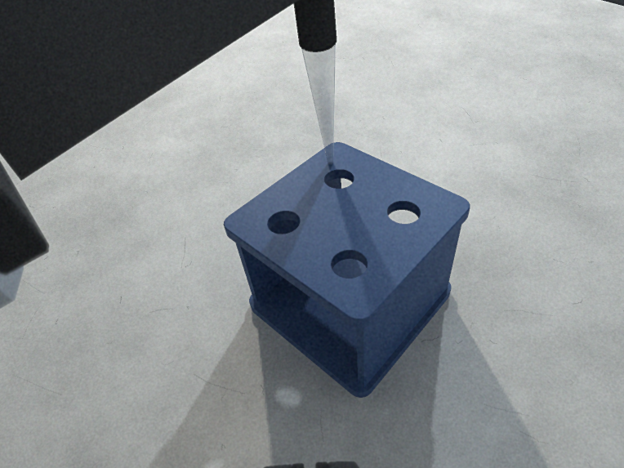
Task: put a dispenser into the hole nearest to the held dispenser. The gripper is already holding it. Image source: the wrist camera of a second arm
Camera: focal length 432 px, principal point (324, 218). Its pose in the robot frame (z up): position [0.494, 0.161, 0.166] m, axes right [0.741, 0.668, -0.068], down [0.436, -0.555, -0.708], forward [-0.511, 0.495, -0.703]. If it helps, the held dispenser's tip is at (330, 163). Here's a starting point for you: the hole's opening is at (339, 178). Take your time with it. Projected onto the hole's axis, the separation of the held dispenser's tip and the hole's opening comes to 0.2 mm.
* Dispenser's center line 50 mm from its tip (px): (318, 45)
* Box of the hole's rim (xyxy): [324, 169, 354, 188]
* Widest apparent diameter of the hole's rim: 30 px
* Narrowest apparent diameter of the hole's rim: 19 px
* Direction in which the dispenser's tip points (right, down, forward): [0.09, 0.70, 0.71]
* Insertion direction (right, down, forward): [0.07, 0.71, 0.70]
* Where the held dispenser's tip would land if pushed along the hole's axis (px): (330, 163)

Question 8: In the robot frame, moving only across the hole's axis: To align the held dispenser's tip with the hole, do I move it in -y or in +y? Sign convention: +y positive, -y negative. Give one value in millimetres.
-5.4

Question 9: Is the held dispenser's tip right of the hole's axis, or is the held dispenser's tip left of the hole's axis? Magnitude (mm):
Left, 3.1 mm

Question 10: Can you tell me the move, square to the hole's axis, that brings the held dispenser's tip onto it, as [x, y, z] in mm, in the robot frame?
[9.3, -5.4, 0.0]

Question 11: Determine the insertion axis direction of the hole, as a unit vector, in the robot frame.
[0.00, 0.00, -1.00]

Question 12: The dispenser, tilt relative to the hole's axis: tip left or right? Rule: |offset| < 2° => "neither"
neither

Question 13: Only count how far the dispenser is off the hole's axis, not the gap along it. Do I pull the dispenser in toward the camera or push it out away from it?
Pull it in toward the camera, 10.4 mm.
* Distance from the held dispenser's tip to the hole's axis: 10.8 mm
